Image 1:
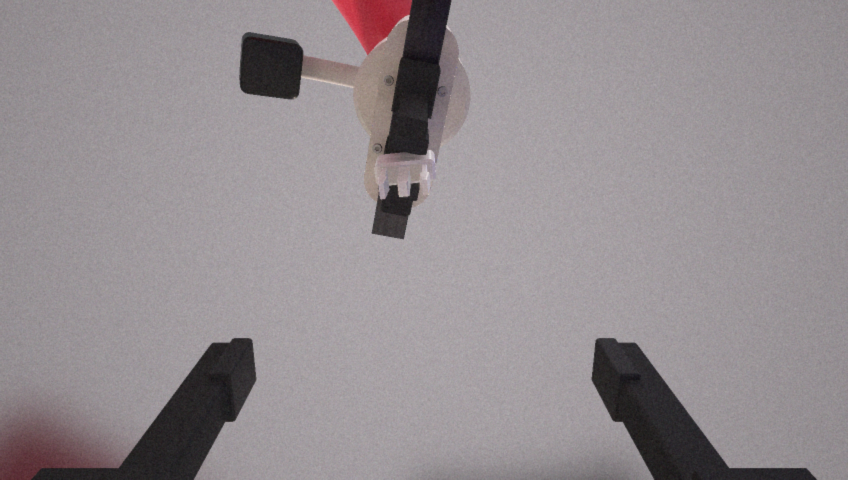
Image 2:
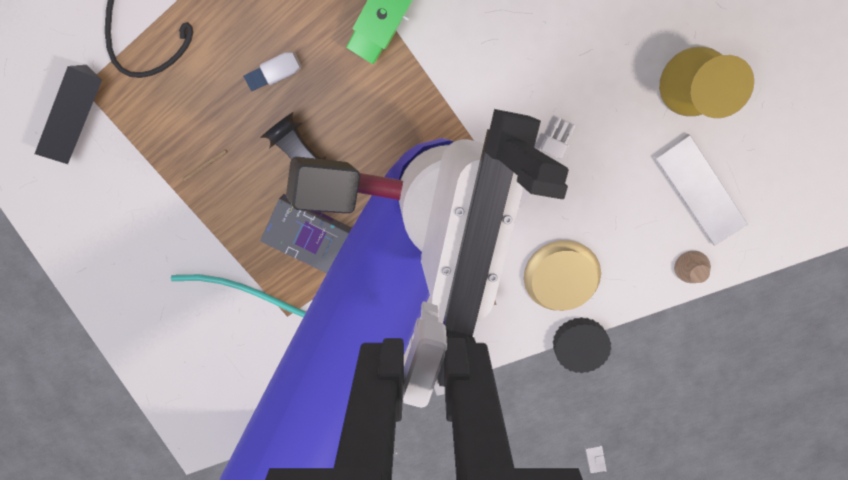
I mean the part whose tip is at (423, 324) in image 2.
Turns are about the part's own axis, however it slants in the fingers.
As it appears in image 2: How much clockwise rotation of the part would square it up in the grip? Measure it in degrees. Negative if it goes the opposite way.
-17

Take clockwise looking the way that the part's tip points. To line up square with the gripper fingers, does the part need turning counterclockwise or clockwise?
Counterclockwise

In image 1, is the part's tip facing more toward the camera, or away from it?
Toward
